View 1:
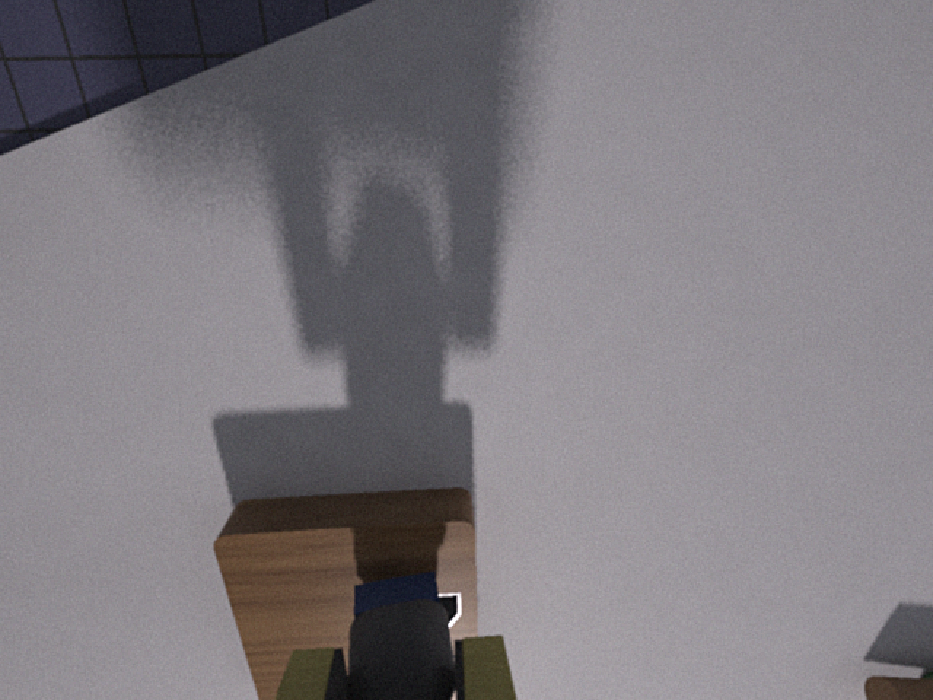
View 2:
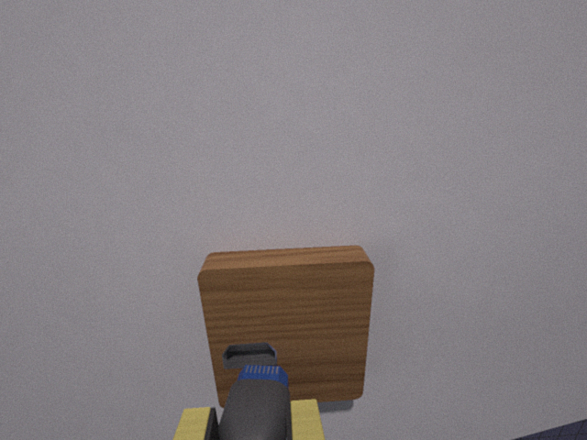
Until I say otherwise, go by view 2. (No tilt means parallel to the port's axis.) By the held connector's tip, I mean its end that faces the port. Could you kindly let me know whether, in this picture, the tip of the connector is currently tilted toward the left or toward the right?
The tip is tilted toward the right.

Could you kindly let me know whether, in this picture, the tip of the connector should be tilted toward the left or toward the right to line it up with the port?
The tip should be tilted toward the left.

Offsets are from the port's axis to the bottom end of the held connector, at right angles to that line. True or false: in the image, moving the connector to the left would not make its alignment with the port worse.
True

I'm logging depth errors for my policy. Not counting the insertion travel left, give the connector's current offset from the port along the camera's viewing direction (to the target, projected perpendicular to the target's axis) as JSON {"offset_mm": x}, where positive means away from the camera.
{"offset_mm": 9.1}

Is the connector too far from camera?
Yes

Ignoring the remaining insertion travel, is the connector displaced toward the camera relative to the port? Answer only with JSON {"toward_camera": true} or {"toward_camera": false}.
{"toward_camera": false}

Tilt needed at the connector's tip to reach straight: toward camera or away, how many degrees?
Toward, 3°

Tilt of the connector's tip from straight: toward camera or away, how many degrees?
Away, 3°
